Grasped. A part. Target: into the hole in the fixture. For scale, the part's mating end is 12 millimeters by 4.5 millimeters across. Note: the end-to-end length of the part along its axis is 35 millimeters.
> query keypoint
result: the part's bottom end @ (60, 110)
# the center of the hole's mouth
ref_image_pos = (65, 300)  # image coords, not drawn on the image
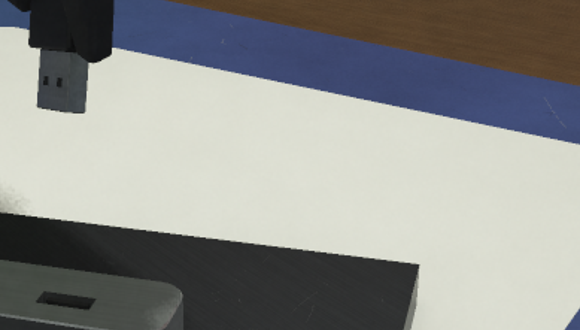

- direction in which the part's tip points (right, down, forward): [-0.08, 0.99, 0.13]
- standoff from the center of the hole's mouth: 41.8 mm
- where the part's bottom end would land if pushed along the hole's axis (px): (74, 289)
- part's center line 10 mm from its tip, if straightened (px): (57, 63)
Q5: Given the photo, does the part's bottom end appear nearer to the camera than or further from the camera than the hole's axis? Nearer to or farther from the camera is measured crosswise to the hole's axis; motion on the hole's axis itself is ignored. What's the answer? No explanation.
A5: further
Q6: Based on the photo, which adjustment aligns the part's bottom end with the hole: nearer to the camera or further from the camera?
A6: nearer
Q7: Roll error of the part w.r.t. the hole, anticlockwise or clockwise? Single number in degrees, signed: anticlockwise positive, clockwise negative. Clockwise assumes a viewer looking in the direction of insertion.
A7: -37
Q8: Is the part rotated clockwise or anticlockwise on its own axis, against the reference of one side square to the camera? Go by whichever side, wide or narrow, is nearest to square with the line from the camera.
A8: anticlockwise
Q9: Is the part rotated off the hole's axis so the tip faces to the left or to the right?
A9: left
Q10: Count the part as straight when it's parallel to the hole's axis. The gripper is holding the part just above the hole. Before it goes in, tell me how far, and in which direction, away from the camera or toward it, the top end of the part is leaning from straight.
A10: 19 degrees, away from the camera
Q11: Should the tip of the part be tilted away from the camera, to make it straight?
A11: Yes
